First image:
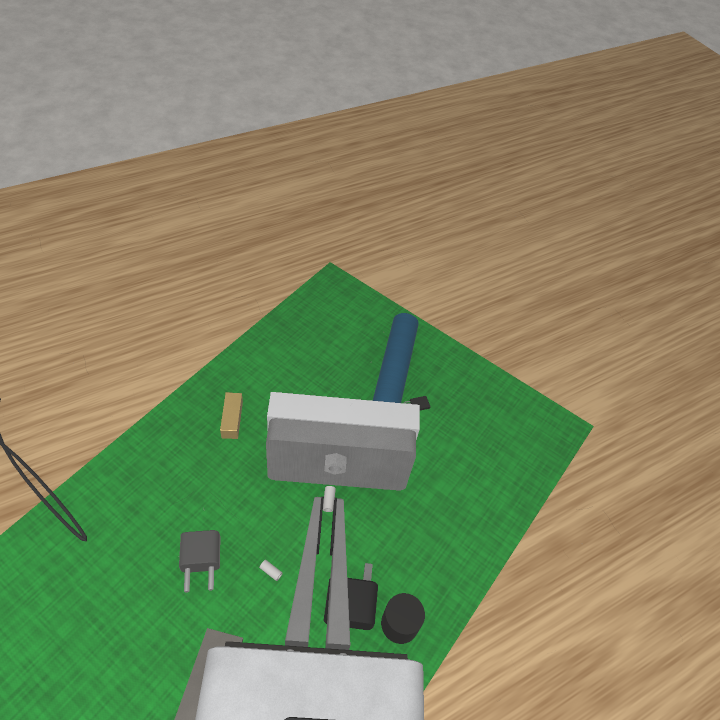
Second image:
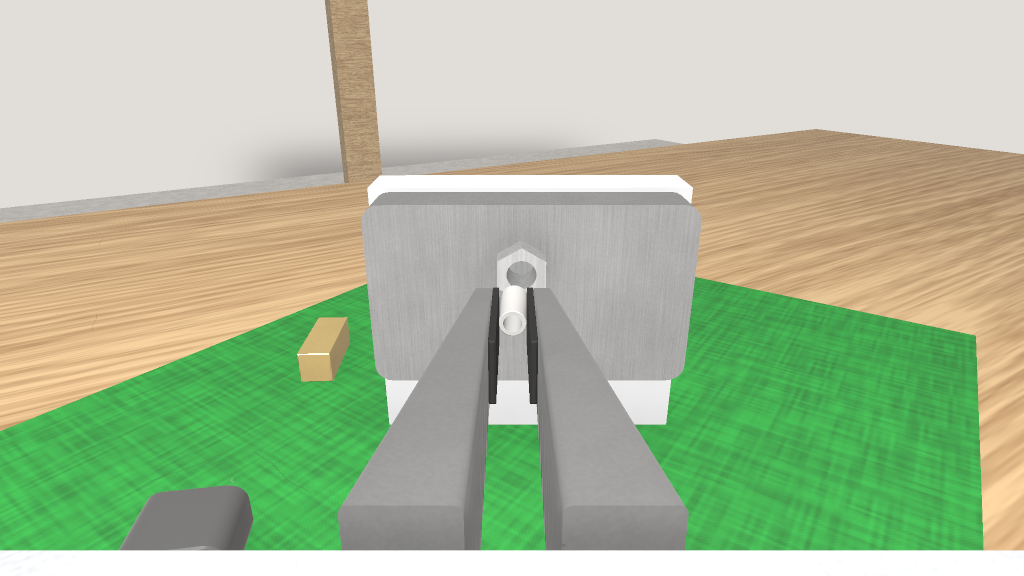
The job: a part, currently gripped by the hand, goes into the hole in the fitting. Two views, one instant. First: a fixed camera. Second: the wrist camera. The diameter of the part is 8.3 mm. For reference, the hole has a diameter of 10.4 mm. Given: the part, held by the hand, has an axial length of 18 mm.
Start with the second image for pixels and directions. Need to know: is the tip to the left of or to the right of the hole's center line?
Left
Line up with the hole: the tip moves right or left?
Right
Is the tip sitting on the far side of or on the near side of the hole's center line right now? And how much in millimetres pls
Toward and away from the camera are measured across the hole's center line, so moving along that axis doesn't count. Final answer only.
1 mm to the far side
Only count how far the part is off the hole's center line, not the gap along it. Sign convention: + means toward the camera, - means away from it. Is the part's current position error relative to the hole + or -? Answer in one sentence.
The error is -.
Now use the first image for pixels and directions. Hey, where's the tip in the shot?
(330, 488)
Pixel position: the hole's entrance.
(335, 468)
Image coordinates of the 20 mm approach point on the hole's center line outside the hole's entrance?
(333, 491)
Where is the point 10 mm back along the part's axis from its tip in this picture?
(329, 500)
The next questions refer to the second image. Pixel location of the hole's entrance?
(521, 275)
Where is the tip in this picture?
(514, 297)
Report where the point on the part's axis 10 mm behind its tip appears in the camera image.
(513, 311)
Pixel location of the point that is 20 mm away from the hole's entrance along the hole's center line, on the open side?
(522, 298)
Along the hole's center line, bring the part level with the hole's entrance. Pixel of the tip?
(514, 278)
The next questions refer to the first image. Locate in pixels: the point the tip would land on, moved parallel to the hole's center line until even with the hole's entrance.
(331, 469)
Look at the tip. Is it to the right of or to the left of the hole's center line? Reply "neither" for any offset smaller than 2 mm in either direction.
Left
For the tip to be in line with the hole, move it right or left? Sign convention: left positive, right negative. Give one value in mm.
-2
